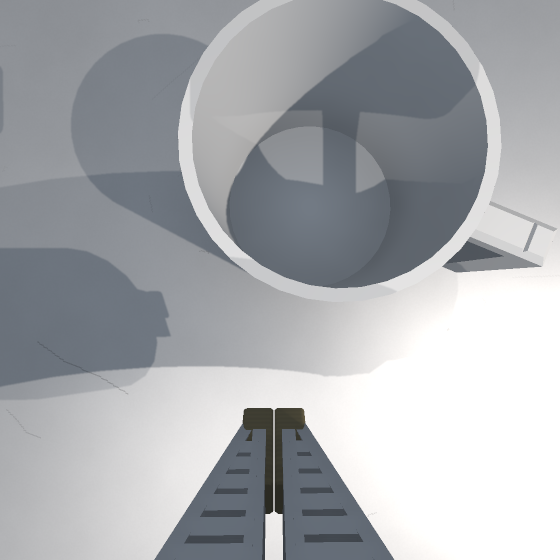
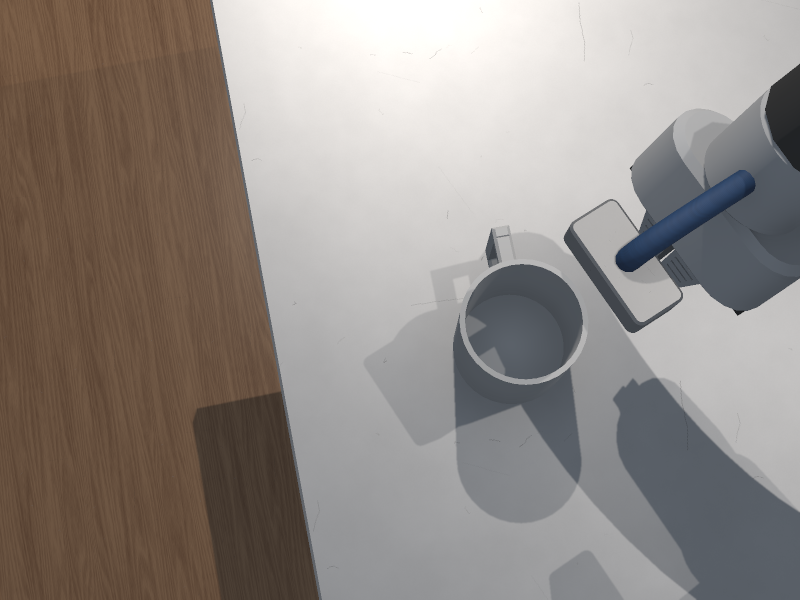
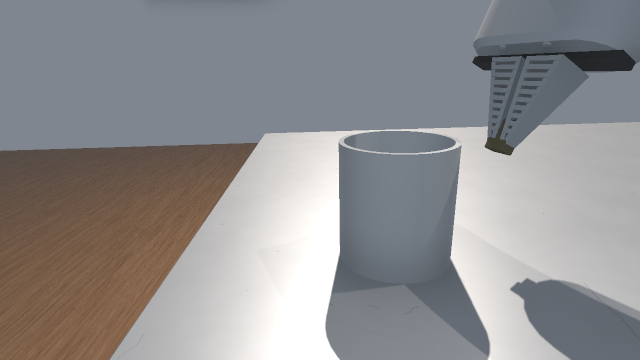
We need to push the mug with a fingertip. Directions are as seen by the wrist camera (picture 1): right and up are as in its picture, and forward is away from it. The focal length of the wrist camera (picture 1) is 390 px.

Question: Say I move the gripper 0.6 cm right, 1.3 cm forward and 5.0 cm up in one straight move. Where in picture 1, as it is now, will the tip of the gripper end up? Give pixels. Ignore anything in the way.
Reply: (292, 249)

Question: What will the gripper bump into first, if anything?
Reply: The mug

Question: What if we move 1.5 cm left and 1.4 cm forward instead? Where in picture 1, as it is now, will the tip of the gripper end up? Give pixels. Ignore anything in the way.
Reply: (228, 406)

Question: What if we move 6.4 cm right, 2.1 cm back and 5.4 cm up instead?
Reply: (548, 221)

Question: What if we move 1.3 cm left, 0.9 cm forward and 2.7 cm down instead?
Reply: (233, 499)

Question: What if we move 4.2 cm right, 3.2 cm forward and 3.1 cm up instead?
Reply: (390, 306)

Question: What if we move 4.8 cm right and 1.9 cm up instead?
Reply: (442, 356)

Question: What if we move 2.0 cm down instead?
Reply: (273, 493)

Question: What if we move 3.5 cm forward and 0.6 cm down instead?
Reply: (275, 405)
